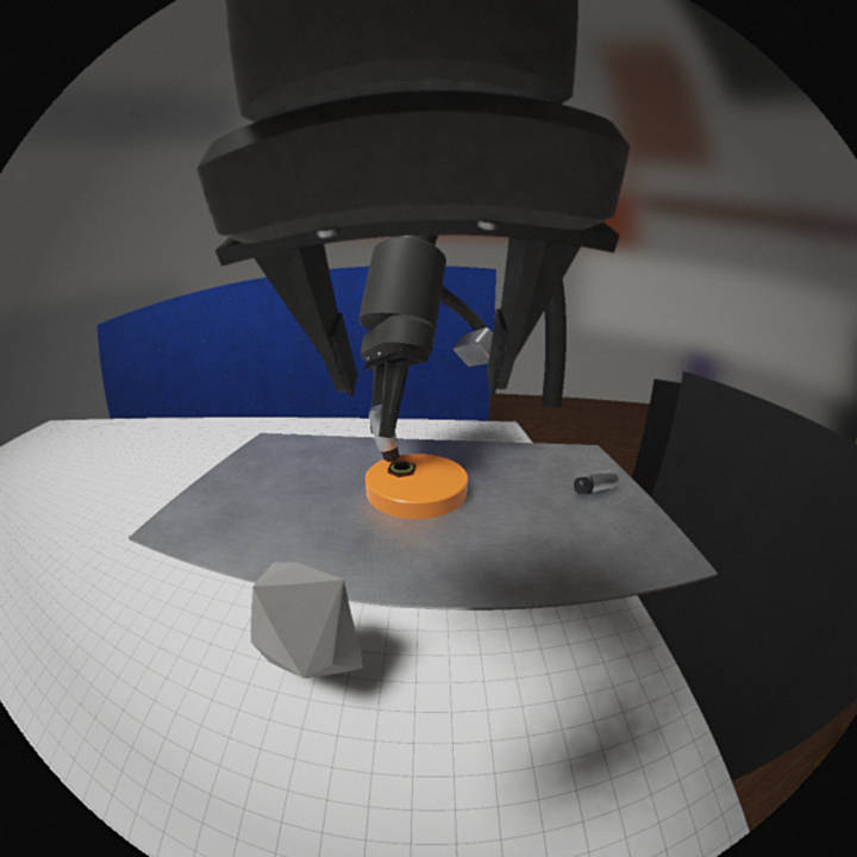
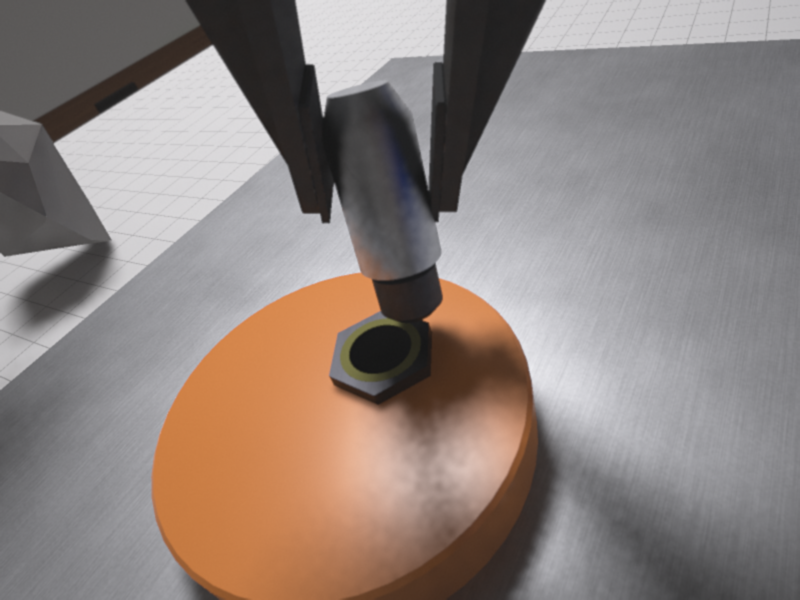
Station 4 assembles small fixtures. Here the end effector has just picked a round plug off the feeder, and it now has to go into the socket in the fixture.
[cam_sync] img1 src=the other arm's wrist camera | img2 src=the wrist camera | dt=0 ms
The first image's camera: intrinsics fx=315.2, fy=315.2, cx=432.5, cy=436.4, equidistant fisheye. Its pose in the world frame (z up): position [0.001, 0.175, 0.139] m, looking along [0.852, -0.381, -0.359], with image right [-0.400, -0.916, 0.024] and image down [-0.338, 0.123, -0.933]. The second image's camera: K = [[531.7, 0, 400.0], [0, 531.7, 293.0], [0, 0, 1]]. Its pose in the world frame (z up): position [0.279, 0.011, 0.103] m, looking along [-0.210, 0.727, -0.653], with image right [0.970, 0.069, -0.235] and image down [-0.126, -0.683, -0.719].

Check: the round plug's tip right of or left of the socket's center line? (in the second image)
Right

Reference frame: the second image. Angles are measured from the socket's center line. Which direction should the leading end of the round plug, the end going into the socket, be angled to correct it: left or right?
right

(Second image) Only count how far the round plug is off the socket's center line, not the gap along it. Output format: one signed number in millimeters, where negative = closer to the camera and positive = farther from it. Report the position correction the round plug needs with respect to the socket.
-3.0

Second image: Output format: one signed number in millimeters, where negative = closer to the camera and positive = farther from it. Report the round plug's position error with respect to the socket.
3.0

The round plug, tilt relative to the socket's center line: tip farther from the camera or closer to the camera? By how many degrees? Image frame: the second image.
Closer, 13°
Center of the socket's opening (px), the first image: x=401, y=467
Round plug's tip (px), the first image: x=392, y=458
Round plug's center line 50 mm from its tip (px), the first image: x=377, y=409
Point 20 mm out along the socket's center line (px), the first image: x=401, y=446
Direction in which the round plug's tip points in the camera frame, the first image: [0.19, 0.87, 0.45]
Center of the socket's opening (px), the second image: x=379, y=348
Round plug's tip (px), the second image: x=413, y=310
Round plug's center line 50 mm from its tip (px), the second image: x=359, y=98
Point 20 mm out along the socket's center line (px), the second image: x=356, y=288
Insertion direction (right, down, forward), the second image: [0.24, 0.72, 0.65]
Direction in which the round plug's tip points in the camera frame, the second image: [0.23, 0.86, 0.46]
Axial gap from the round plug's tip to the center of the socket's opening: 5.1 mm
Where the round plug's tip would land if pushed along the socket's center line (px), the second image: x=418, y=325
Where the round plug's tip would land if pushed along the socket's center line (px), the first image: x=392, y=463

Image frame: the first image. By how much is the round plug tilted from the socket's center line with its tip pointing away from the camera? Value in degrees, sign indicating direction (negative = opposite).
5

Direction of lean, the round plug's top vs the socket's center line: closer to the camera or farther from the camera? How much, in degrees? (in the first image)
Closer, 5°
